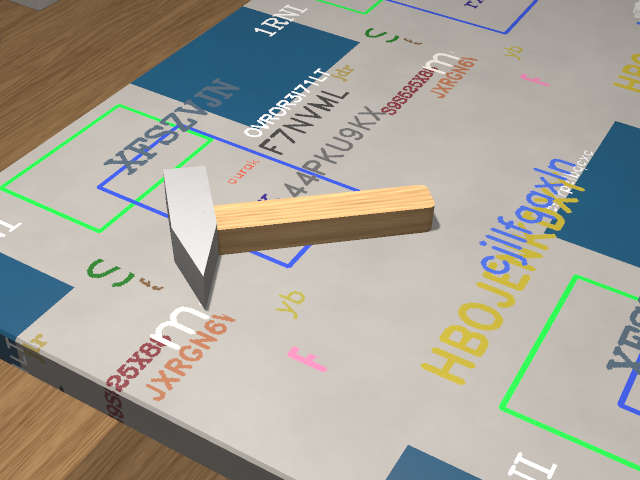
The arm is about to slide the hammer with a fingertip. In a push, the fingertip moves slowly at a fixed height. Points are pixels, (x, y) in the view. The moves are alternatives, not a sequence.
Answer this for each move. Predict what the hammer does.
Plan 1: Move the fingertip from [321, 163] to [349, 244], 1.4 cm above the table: It slides, and turns clockwise by about 30° (seen from above).
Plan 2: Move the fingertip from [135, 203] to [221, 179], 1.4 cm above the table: It slides, and turns clockwise by about 40° (seen from above).
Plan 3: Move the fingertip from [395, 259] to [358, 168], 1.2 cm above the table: It slides, and turns counterclockwise by about 35° (seen from above).
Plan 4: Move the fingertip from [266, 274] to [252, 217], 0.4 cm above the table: It slides, and turns counterclockwise by about 45° (seen from above).
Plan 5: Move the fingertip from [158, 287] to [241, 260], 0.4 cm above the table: It slides, and turns counterclockwise by about 50° (seen from above).
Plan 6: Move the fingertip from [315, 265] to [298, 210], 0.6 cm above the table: It slides, and turns counterclockwise by about 35° (seen from above).
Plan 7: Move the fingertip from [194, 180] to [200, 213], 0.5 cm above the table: It slides along with almost no turn.
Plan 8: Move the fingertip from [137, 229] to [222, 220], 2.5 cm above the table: It slides, and turns counterclockwise by about 35° (seen from above).
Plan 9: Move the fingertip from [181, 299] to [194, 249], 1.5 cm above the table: It slides, and turns counterclockwise by about 20° (seen from above).
